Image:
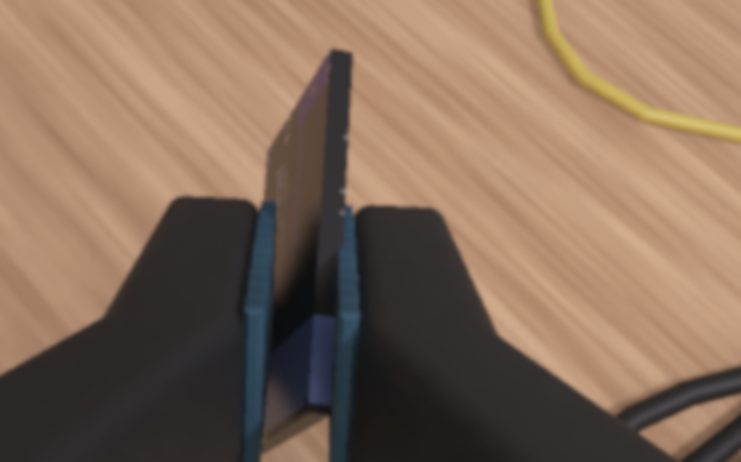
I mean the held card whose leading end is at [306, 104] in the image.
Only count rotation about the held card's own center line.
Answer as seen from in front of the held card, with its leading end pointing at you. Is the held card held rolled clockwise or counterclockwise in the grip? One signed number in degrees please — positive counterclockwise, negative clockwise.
14
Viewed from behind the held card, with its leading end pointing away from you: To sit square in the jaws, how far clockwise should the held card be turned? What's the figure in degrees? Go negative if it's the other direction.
-14
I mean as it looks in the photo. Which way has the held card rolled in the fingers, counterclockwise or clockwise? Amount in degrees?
clockwise, 14 degrees
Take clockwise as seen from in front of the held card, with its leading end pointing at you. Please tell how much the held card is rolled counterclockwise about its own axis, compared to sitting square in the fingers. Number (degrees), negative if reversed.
14
